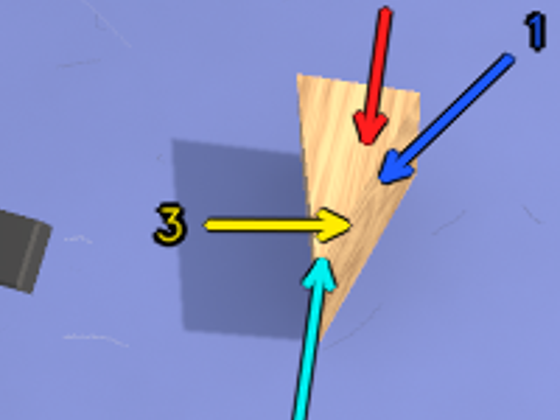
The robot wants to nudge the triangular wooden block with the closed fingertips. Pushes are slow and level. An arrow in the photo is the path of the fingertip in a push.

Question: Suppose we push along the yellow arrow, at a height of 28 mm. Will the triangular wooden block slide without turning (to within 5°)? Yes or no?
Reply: No
